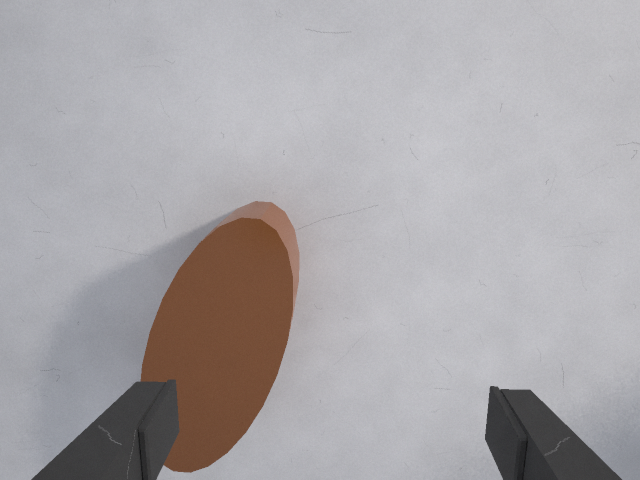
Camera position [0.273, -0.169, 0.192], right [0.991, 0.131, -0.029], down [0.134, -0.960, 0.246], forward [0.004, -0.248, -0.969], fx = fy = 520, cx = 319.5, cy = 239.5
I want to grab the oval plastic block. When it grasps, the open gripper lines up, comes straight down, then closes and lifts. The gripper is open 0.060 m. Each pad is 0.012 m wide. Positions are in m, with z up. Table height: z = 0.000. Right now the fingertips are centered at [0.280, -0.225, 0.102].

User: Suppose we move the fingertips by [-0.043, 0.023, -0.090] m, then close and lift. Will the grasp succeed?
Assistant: No.
